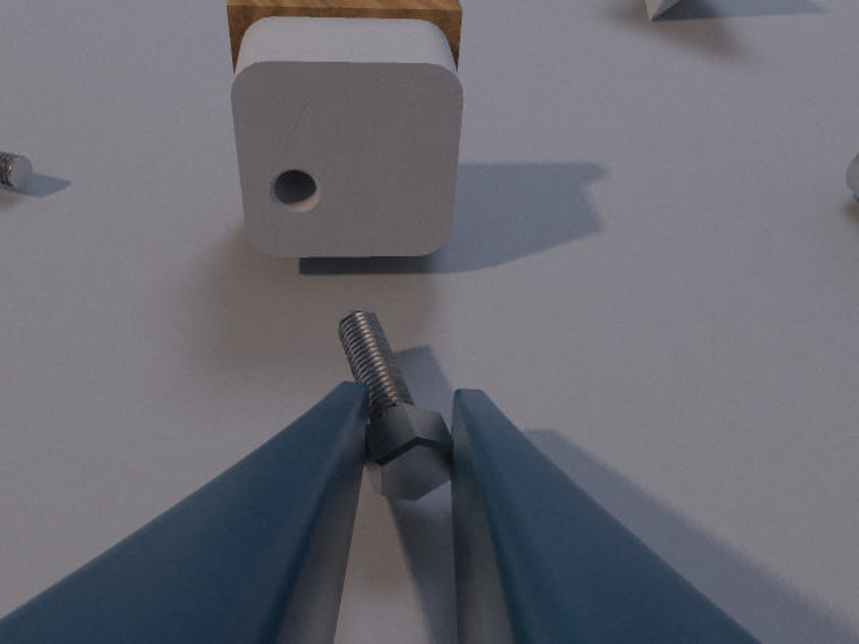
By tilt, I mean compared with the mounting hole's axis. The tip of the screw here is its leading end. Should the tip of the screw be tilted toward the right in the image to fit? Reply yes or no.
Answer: yes
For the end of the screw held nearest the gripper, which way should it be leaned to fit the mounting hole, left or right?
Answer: left
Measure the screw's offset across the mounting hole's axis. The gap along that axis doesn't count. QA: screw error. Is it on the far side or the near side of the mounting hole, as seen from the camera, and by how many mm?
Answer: Far side, 11.7 mm
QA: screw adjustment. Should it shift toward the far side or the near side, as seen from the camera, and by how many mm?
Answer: Near side, 11.7 mm
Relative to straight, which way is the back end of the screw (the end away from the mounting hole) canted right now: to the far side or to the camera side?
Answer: Camera side
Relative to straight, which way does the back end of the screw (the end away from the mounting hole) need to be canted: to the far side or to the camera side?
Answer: Far side
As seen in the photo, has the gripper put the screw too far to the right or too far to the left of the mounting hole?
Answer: It has put it too far to the right.
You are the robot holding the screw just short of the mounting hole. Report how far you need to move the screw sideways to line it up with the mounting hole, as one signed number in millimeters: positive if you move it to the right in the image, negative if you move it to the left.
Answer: -12.0 mm
